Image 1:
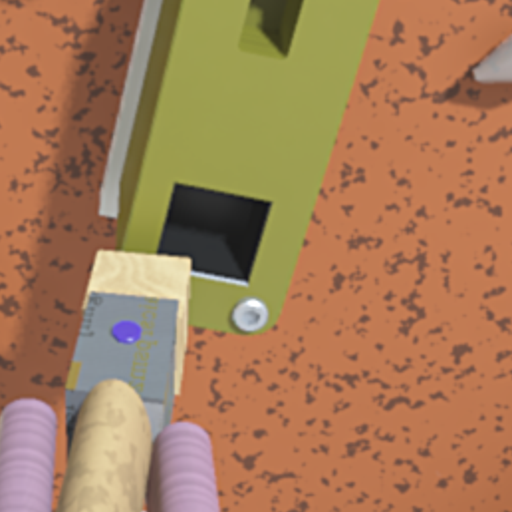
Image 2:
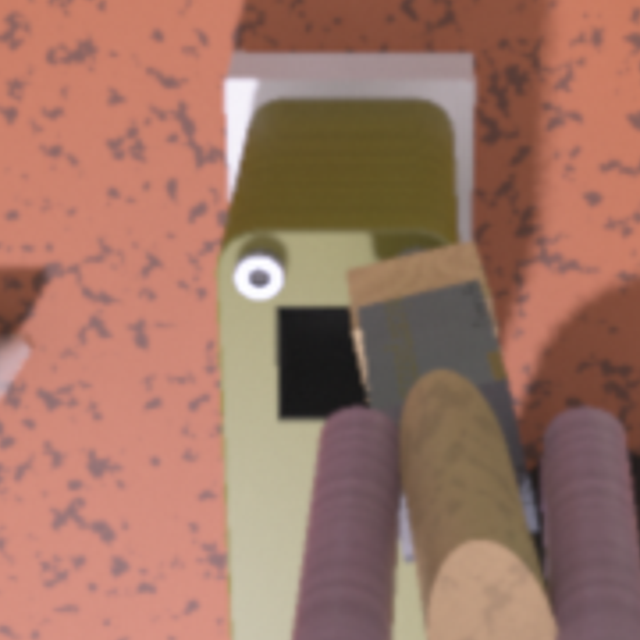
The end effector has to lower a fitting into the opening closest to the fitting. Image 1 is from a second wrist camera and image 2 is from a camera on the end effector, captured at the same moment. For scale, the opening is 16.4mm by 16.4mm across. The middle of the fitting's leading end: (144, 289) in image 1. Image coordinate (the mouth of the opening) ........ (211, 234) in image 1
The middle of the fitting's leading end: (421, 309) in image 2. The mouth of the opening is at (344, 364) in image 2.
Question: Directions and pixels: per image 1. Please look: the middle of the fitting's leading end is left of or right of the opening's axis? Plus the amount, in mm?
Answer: 12 mm left
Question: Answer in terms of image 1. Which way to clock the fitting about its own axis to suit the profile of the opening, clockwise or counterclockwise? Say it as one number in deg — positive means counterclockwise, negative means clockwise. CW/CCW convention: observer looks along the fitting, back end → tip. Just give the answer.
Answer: -11
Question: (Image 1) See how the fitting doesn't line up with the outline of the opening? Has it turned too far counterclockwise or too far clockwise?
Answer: counterclockwise
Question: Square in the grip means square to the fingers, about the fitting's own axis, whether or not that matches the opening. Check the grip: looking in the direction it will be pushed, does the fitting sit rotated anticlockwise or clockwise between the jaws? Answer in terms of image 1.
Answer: It sits rotated anticlockwise between the jaws.
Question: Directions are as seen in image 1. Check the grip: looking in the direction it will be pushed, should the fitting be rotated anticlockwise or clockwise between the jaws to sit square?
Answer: It should be rotated clockwise between the jaws.
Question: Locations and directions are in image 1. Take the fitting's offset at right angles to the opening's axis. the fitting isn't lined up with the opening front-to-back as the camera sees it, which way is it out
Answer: back, away from the camera
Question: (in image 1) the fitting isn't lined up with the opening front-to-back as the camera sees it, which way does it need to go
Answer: forward, toward the camera
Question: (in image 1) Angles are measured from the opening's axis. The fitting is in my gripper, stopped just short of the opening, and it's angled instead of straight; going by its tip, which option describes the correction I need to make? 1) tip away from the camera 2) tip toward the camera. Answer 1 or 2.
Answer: 1
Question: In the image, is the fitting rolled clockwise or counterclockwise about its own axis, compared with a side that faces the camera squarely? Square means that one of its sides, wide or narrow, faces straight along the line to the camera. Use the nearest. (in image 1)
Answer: counterclockwise
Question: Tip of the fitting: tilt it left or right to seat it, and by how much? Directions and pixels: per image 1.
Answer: Left by 7°
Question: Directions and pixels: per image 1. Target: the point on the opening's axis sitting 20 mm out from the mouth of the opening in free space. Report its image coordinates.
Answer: (218, 302)
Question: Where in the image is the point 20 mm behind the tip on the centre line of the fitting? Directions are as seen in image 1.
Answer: (128, 370)
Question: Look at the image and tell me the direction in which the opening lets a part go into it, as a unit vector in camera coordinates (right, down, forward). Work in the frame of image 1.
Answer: [0.03, -0.39, 0.92]
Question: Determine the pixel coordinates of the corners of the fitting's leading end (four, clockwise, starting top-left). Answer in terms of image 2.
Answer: (349, 269), (470, 241), (491, 349), (373, 377)
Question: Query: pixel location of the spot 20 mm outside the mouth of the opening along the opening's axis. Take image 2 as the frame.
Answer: (337, 467)
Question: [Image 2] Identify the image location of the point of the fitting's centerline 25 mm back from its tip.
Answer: (445, 419)
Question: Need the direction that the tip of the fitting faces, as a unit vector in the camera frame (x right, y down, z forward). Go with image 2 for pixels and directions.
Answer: [-0.15, -0.24, 0.96]
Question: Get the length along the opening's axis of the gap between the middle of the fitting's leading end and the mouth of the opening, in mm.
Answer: 4
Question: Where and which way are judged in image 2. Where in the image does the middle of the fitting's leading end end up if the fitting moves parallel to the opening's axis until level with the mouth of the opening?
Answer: (421, 290)
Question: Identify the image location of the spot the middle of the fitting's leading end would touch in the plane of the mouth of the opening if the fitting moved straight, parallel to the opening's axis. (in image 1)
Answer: (144, 276)
